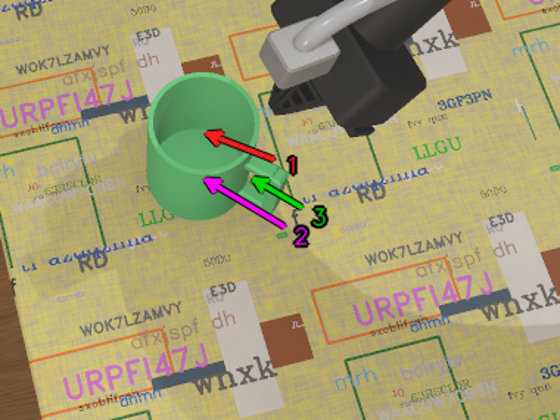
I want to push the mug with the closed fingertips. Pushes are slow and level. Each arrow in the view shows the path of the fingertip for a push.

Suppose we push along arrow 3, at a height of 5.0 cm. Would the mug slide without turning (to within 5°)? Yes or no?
Yes

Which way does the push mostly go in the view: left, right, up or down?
left

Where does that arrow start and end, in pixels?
From (300, 206) to (254, 179)
